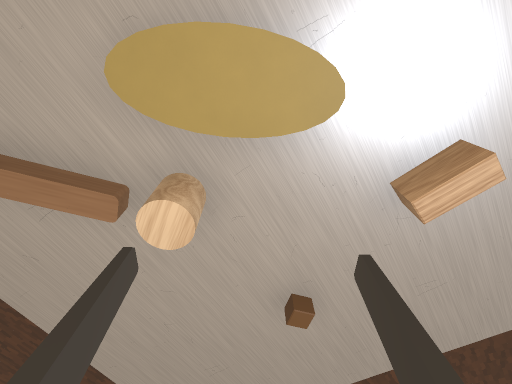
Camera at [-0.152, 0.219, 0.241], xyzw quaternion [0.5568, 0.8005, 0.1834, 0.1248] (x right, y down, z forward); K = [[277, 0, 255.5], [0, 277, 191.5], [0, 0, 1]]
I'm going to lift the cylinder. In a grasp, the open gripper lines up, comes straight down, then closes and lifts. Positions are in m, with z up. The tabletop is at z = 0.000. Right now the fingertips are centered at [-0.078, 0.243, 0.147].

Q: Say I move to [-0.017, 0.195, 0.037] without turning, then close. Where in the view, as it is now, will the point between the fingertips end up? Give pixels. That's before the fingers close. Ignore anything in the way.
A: [173, 213]

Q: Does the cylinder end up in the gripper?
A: Yes.

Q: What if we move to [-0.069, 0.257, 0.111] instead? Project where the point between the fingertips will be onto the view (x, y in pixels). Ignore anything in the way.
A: [266, 238]

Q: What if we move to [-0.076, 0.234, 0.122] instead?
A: [230, 227]
